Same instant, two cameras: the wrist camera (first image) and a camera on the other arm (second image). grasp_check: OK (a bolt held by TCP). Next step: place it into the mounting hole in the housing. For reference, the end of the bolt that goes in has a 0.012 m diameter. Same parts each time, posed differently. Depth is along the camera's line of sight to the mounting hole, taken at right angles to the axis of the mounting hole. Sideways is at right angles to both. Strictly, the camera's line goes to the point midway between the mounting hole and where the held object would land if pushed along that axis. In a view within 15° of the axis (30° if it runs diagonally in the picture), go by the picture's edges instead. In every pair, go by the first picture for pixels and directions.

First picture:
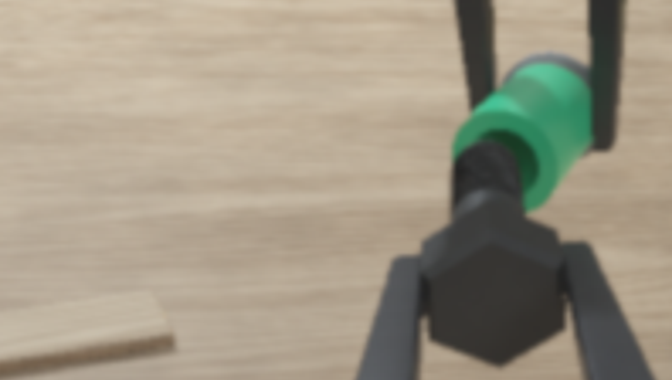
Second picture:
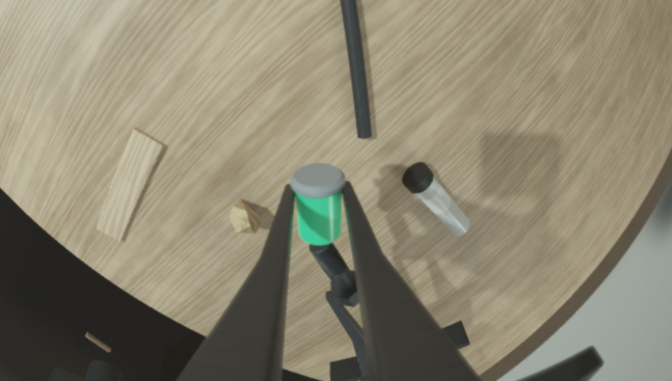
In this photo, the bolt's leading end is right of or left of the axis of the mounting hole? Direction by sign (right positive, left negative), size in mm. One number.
-1.5

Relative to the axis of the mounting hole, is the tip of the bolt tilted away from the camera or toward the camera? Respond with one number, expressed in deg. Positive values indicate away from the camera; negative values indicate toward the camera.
+16

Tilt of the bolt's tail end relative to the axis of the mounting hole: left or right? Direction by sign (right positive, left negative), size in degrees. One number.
+17

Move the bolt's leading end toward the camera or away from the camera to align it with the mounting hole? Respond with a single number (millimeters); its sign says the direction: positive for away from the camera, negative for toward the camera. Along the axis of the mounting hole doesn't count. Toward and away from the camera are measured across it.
+0.7
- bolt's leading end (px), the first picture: [484, 171]
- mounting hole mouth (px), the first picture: [503, 163]

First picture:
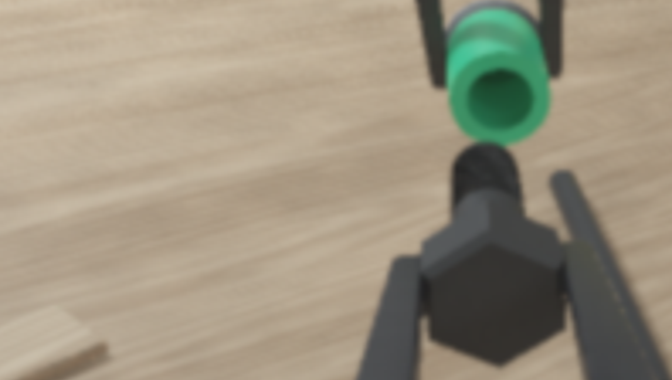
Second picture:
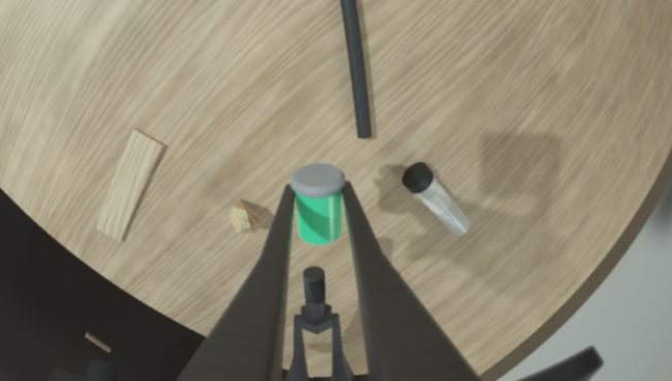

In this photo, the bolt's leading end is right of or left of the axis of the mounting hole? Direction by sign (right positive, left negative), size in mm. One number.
-4.2

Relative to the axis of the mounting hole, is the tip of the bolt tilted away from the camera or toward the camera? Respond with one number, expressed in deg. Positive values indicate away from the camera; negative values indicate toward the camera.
+4
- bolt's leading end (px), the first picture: [484, 171]
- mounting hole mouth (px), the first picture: [500, 99]
